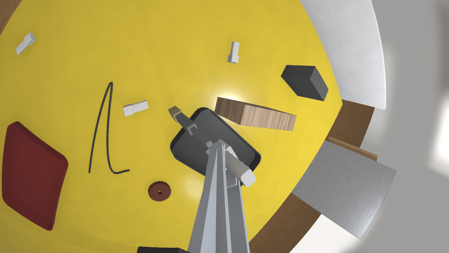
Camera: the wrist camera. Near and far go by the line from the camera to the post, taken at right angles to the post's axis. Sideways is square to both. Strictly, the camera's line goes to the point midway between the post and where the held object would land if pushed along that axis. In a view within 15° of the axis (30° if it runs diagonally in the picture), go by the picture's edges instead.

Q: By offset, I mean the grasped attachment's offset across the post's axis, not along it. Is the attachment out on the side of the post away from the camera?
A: No

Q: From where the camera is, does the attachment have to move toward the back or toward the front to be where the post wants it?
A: back

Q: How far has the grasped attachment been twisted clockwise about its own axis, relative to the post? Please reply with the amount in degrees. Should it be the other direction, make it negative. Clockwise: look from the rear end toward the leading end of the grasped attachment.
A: -9

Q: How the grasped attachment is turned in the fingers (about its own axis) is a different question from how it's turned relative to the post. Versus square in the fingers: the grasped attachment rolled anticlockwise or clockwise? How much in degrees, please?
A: 0°

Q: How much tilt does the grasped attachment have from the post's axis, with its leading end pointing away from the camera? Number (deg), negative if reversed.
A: -2
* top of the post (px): (209,144)
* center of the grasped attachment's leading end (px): (217,151)
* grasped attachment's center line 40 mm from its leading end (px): (245,176)
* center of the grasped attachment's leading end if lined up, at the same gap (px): (221,154)
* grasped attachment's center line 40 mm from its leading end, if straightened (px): (244,175)
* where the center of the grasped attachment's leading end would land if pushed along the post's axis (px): (205,141)
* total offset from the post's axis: 5.5 mm
